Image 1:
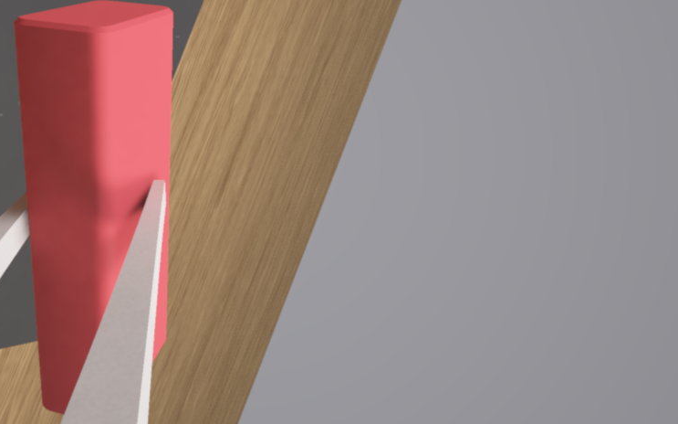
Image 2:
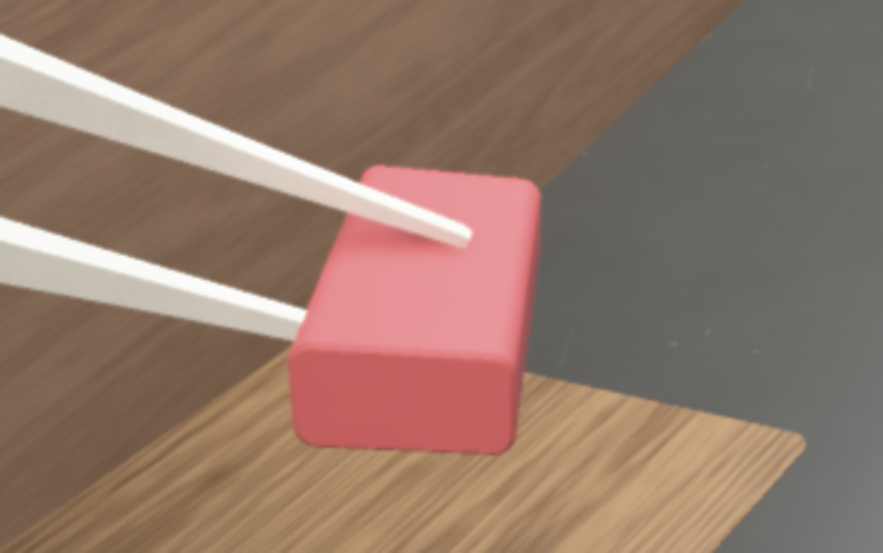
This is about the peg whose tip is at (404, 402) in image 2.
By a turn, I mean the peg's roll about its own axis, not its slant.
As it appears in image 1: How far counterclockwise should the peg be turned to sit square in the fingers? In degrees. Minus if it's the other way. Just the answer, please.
15
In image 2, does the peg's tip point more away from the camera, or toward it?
Toward
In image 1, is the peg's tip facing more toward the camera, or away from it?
Away
